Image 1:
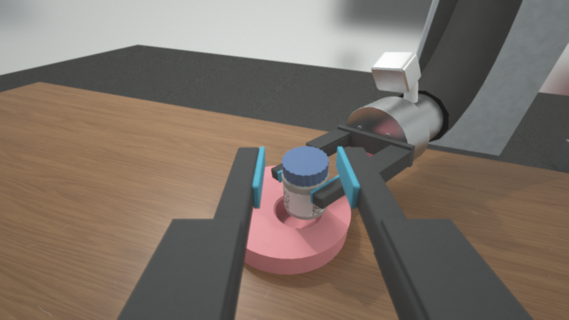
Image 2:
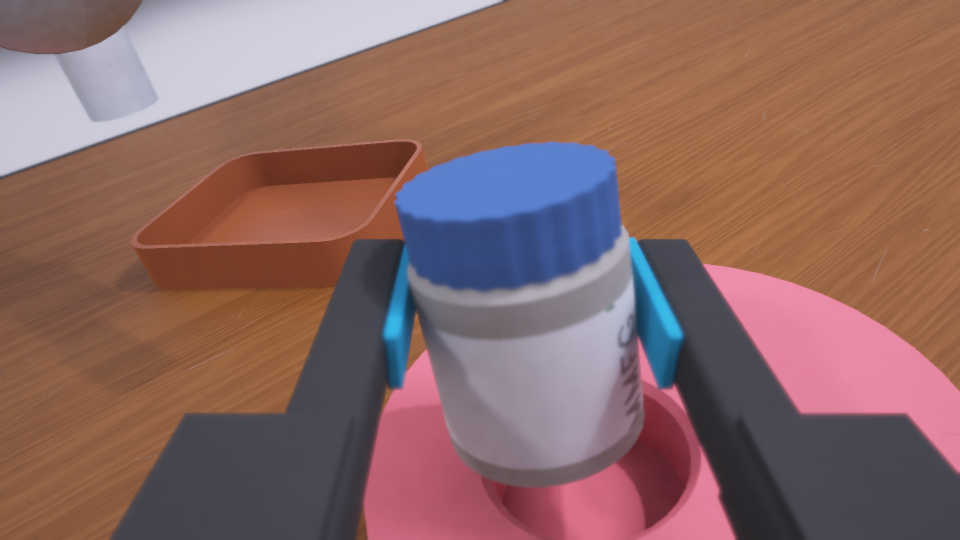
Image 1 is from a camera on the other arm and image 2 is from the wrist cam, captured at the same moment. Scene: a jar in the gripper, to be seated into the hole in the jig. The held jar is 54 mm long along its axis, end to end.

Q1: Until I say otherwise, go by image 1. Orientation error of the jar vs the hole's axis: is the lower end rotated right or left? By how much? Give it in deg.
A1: Right, 5°

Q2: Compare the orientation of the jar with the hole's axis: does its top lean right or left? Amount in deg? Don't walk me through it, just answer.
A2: Left, 5°

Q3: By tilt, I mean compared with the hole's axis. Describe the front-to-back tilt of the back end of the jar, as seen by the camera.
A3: Leaning toward the camera

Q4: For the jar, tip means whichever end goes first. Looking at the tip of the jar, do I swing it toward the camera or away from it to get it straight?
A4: Toward

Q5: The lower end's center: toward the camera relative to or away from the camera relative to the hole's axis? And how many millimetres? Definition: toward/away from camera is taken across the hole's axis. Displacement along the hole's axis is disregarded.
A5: Toward, 3.8 mm

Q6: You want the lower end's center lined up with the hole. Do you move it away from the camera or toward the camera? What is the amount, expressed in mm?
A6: Away, 3.8 mm

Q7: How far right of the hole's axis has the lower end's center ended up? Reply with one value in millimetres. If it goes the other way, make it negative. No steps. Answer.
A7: +7.0

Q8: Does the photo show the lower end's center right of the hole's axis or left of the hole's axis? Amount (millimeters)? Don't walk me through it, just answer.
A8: Right, 7.0 mm
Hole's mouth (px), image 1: [297, 209]
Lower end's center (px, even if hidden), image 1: [305, 204]
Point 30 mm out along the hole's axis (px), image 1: [300, 186]
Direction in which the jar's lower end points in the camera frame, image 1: [0.06, 0.78, 0.63]
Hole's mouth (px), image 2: [585, 446]
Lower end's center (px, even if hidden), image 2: [545, 421]
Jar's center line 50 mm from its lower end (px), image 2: [507, 200]
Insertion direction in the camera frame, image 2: [0.18, 0.82, 0.55]
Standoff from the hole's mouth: 12.0 mm
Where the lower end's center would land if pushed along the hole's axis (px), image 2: [552, 458]
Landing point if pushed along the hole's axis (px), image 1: [304, 213]

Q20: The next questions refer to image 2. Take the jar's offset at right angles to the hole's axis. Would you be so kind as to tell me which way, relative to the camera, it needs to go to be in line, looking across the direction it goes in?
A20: Away from the camera

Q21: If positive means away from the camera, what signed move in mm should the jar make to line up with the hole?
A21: +2.3 mm

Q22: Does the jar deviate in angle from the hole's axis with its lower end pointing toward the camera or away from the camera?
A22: Toward

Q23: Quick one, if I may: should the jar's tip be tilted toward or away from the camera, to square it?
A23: Away
